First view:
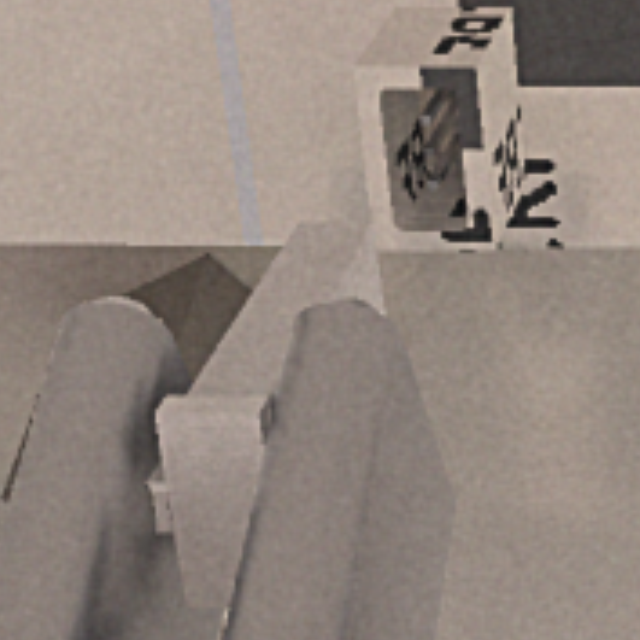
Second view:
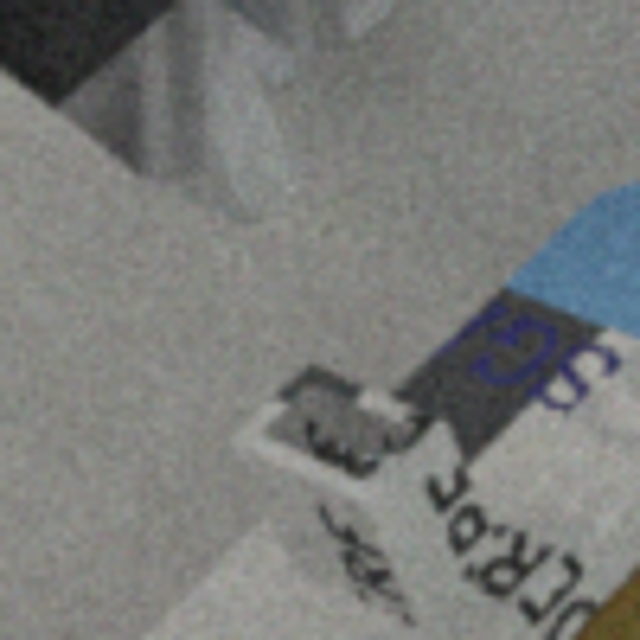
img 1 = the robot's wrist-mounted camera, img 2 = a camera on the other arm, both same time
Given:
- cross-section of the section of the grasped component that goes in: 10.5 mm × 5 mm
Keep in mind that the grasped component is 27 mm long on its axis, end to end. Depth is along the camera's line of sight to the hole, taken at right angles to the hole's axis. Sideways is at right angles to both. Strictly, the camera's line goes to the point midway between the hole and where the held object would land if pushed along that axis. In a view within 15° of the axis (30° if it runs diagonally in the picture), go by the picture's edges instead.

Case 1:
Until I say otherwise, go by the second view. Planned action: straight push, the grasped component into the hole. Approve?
Yes. It's lined up and straight, so guide it straight in.
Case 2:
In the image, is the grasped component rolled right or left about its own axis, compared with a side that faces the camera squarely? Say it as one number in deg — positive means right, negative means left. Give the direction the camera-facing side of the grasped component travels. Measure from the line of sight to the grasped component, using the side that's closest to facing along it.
30
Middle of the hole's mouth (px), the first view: (424, 160)
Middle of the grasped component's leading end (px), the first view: (344, 297)
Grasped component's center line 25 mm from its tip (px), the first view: (234, 490)
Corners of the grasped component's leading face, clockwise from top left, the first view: (295, 221), (375, 221), (392, 371), (315, 371)
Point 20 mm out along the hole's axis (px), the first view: (357, 275)
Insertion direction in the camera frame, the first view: [0.01, -0.44, 0.90]
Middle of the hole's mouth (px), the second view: (336, 431)
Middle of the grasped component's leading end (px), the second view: (225, 185)
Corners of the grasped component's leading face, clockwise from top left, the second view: (148, 187), (199, 142), (305, 183), (253, 230)
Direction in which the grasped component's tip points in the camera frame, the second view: [0.28, 0.69, 0.66]
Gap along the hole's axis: 23 mm
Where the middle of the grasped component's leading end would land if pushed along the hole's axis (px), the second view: (336, 431)
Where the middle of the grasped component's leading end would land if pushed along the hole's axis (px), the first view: (424, 160)
